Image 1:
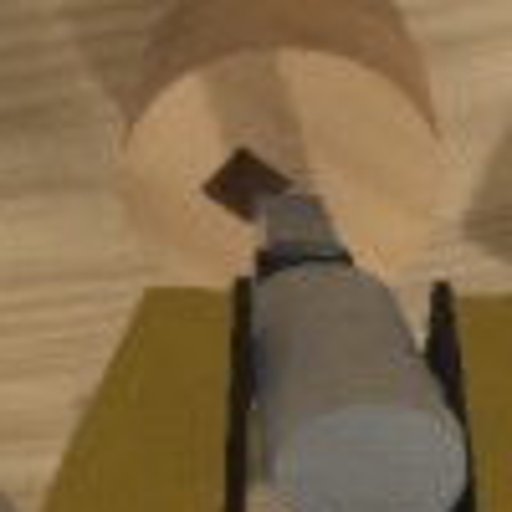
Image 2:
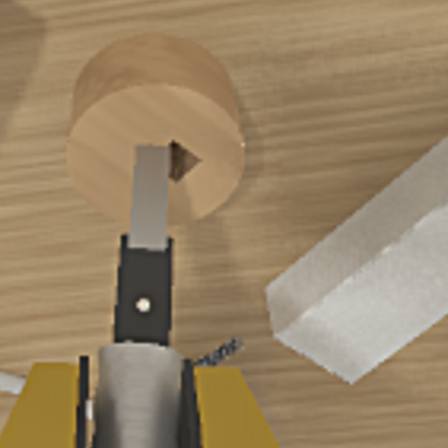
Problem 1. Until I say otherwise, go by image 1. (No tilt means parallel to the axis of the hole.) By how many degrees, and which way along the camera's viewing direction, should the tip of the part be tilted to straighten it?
20° toward the camera
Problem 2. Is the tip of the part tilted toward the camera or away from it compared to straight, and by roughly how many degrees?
Away from the camera, 20°
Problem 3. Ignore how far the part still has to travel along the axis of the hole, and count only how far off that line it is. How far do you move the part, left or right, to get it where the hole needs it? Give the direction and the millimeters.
4 mm left
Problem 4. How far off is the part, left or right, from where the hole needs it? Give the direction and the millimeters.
4 mm right
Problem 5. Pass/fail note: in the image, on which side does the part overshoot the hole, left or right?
Right
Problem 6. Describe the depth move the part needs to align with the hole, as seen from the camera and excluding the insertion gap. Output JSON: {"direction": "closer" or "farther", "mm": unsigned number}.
{"direction": "closer", "mm": 3}
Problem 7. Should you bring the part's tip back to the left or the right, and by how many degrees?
The right, 3°
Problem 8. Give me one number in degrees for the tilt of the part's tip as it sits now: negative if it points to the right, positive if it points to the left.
+3°
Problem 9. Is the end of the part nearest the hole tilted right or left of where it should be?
left
